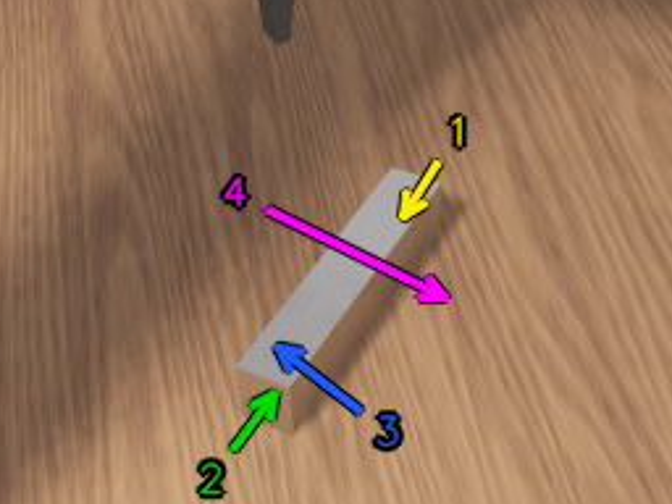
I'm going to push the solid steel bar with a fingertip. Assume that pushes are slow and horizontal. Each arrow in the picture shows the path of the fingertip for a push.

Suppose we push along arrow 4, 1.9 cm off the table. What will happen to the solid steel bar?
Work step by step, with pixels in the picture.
The push goes from (269, 210) to (443, 296).
In the picture, it goes mostly right.
The center of mass is at (345, 294). Projected to the push's height, it's at (345, 285).
The push's line passes above the center of mass.
Pushing right, above the center of mass, turns it clockwise.
Answer: It slides, and turns clockwise by about 45° (seen from above).
